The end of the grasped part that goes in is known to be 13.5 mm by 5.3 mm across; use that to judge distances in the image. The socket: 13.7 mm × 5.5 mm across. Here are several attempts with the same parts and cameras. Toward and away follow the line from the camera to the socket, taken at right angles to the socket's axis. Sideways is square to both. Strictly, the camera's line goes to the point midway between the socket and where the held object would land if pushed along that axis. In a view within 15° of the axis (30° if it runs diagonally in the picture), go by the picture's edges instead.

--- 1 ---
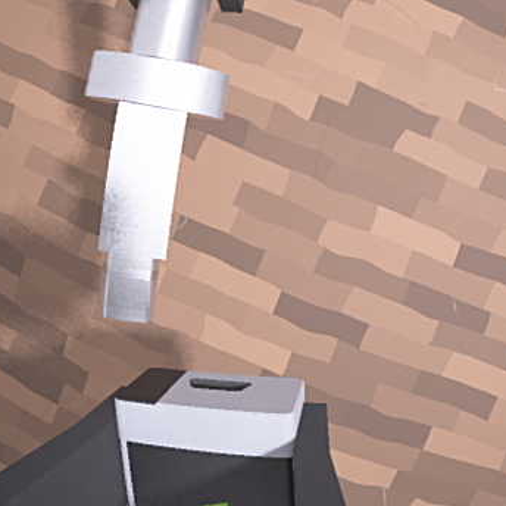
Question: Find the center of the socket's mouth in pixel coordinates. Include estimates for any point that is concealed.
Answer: (218, 385)

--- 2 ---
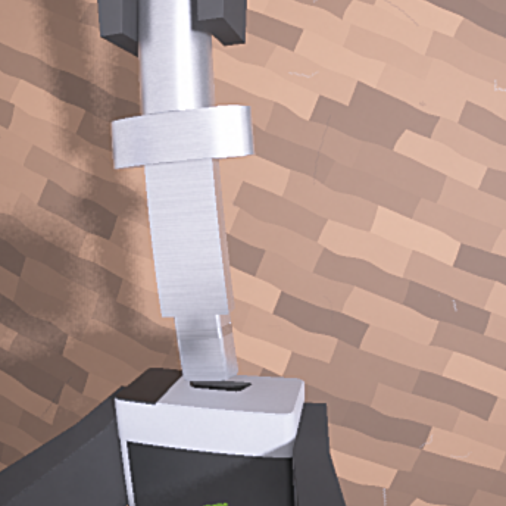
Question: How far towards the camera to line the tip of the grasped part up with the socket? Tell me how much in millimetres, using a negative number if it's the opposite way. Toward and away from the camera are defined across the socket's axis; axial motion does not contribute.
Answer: 0
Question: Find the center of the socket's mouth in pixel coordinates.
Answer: (218, 385)

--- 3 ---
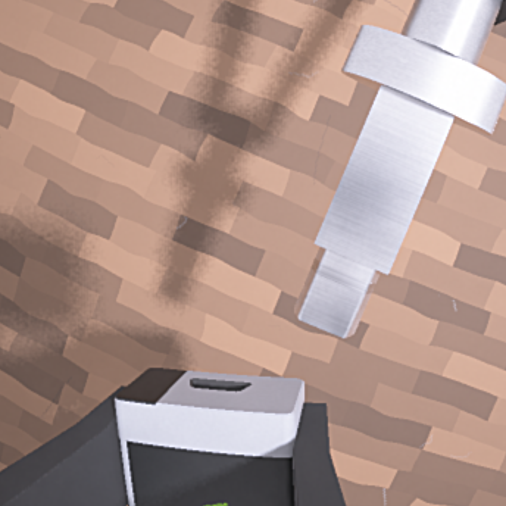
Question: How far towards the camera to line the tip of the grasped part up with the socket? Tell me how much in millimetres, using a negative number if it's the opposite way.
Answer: -13
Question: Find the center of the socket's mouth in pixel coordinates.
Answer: (218, 385)

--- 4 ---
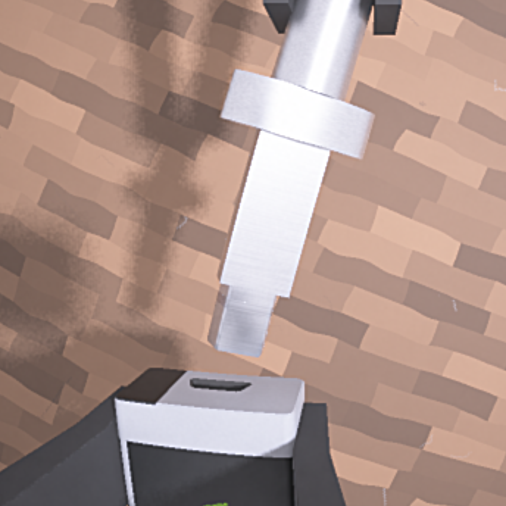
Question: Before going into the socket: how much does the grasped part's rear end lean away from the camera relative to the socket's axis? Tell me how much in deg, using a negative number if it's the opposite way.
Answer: -4
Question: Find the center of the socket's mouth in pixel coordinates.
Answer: (218, 385)

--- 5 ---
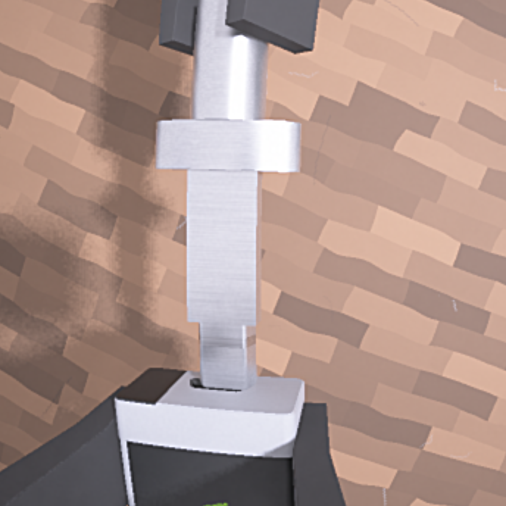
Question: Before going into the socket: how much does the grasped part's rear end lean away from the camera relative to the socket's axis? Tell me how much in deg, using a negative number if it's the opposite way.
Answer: 0
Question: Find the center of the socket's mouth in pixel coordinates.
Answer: (218, 385)

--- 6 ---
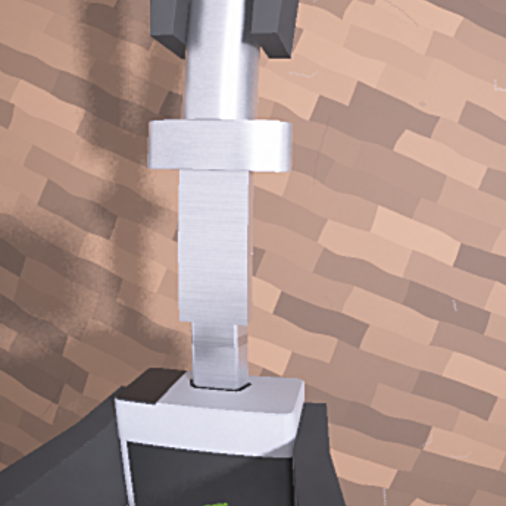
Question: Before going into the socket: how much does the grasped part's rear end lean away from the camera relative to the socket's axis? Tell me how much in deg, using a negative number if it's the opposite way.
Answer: 0
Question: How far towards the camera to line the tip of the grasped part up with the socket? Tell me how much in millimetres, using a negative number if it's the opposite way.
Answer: 0
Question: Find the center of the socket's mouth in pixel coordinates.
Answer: (218, 385)

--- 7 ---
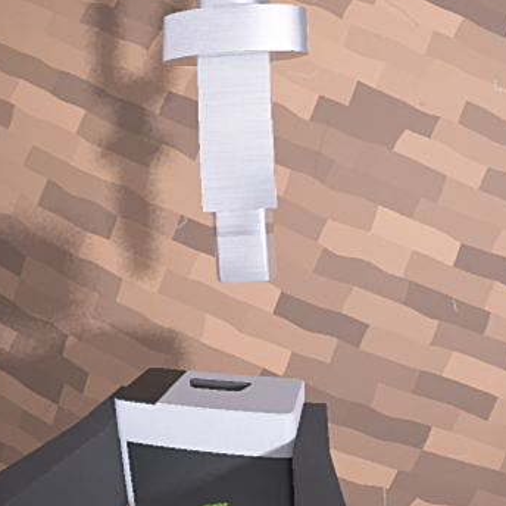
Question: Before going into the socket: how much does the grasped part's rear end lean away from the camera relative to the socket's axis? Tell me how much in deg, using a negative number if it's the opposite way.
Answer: 3
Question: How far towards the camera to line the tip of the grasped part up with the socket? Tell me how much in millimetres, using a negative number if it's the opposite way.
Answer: -4
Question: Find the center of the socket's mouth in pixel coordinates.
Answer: (218, 385)
